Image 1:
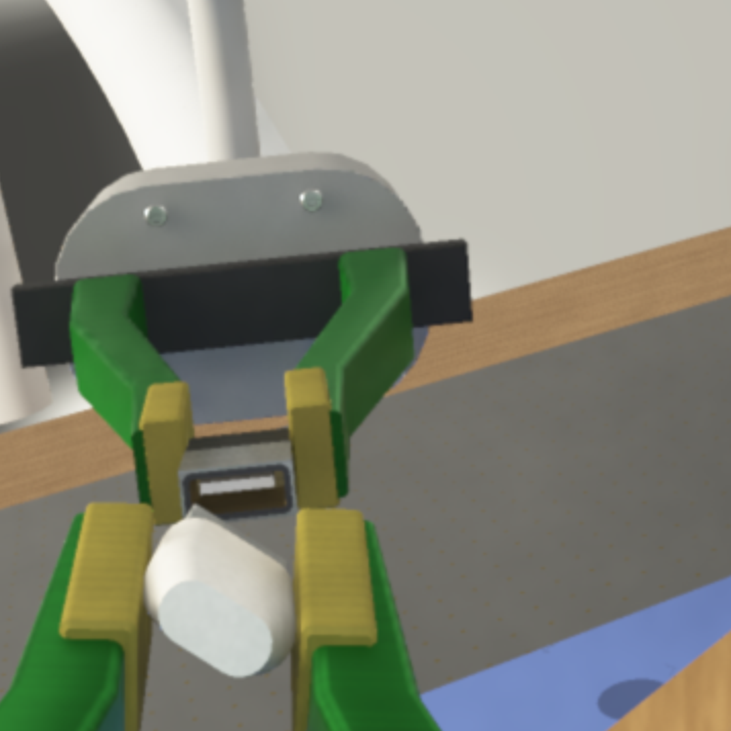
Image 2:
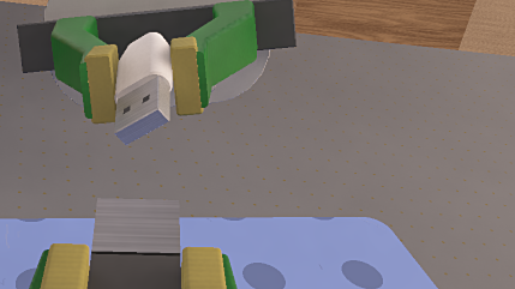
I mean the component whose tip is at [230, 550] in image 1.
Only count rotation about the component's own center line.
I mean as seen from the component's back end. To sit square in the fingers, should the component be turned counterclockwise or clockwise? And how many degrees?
30° counterclockwise

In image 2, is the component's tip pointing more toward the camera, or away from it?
Toward

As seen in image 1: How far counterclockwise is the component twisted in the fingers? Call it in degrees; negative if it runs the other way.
-30

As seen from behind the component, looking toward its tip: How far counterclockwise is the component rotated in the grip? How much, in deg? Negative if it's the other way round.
-30
